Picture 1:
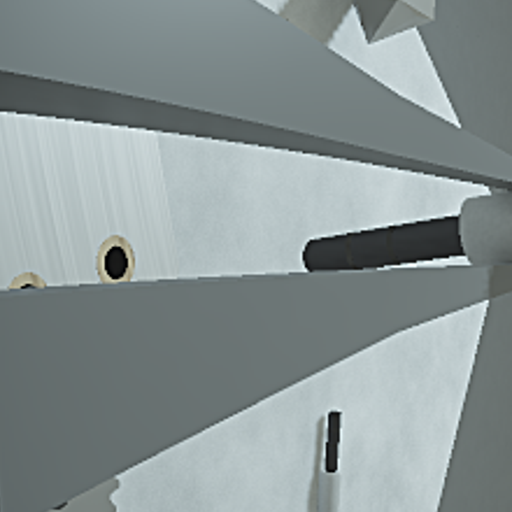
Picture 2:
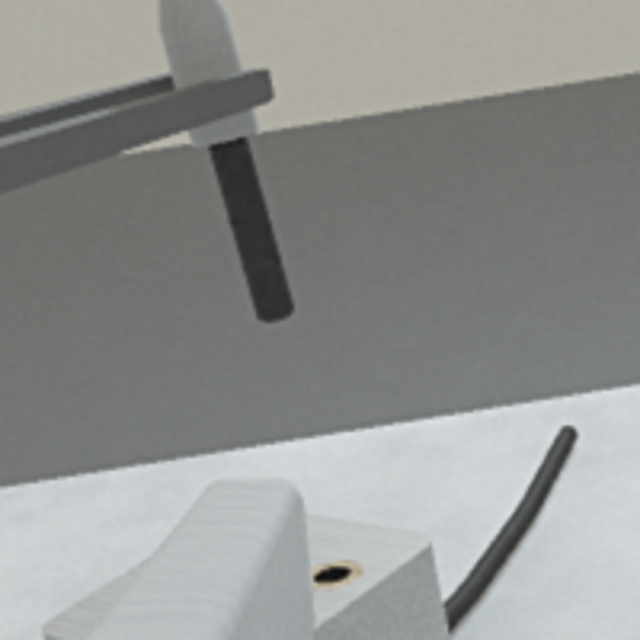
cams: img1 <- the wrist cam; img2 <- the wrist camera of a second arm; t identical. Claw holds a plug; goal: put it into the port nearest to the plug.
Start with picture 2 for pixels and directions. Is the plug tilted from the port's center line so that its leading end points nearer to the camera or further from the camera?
Nearer
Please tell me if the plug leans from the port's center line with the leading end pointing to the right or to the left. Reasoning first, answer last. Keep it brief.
Leading end at (277, 318)
50 mm back along its center line: (190, 10)
If it were straight, that would be at (212, 9)
The difference has a component of 21.9 px to the left
At about 6.62 px/mm, that's 21.9 / 6.62 = 3.3 mm
Its tail end leans asin(3.3 / 50) = 4° that way, so its leading end points to the right
Answer: Right
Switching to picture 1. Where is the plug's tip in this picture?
(309, 259)
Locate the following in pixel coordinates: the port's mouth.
(116, 262)
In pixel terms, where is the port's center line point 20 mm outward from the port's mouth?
(189, 261)
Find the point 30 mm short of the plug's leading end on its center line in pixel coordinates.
(473, 233)
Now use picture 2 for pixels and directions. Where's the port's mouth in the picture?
(332, 575)
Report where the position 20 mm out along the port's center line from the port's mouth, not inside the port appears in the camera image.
(309, 469)
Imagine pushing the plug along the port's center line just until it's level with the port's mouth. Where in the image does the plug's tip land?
(331, 575)
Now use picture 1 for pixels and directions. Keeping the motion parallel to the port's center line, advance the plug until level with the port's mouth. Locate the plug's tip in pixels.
(115, 262)
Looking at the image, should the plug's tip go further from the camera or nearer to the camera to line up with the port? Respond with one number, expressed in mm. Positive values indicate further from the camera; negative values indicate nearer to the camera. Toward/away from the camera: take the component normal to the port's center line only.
+0.1
